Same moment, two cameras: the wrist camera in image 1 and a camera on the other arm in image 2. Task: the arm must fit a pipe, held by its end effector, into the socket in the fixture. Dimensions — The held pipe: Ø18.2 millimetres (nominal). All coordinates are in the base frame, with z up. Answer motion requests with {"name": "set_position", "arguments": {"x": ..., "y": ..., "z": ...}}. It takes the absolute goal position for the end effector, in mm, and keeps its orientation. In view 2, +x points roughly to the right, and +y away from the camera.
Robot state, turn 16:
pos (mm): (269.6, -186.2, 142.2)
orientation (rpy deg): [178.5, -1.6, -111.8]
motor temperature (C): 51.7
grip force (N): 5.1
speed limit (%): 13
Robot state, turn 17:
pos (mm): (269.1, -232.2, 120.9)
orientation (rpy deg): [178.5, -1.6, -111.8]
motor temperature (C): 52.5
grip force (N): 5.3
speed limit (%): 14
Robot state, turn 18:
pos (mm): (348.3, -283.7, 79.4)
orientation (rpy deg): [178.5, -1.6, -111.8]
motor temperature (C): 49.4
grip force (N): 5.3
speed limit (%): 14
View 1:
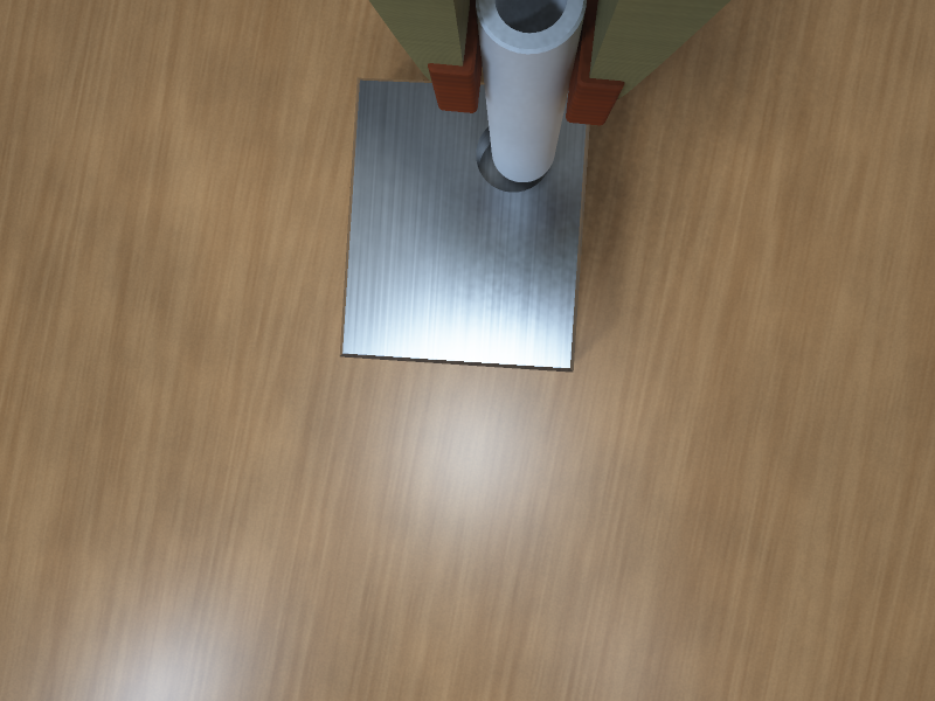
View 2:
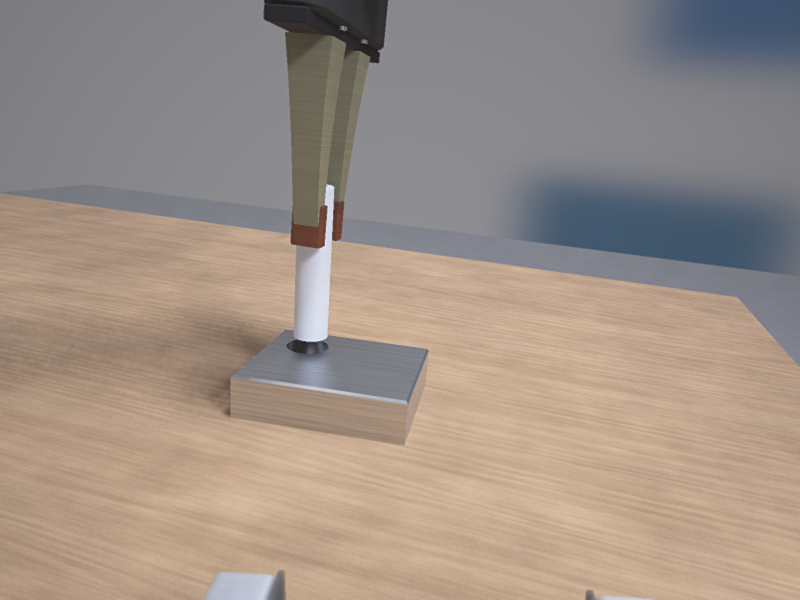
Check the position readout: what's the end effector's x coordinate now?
348.3 mm
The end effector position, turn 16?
(269.6, -186.2, 142.2)
